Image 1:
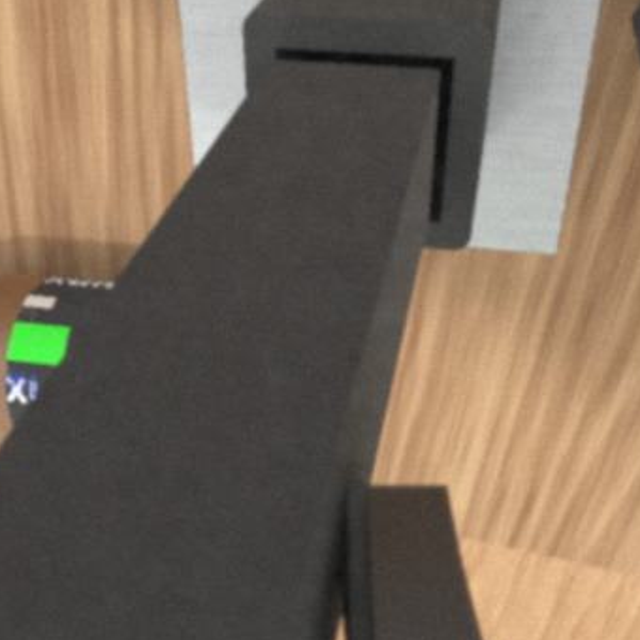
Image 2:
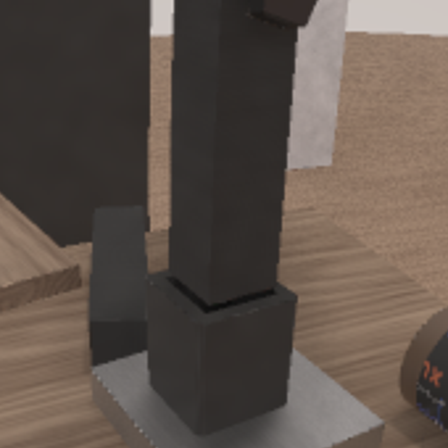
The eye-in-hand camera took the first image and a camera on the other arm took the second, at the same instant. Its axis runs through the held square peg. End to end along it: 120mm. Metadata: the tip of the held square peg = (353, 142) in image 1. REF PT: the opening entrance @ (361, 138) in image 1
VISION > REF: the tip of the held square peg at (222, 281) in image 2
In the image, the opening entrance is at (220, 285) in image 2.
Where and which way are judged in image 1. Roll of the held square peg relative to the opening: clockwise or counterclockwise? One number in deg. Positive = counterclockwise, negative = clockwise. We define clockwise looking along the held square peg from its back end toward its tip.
0
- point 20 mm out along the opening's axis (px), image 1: (339, 193)
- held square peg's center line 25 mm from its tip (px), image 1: (324, 213)
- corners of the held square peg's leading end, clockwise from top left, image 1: (280, 65), (432, 74), (422, 214), (284, 202)
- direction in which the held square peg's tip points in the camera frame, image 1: [0.21, -0.60, 0.77]
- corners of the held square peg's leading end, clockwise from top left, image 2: (173, 275), (232, 260), (271, 288), (210, 305)
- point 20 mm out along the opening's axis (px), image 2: (222, 231)
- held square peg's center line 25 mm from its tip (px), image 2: (225, 213)
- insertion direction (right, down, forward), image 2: [-0.06, 0.80, 0.59]
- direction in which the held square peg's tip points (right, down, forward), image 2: [-0.06, 0.80, 0.59]
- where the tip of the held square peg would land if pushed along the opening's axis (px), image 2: (221, 286)
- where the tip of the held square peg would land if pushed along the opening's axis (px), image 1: (355, 138)
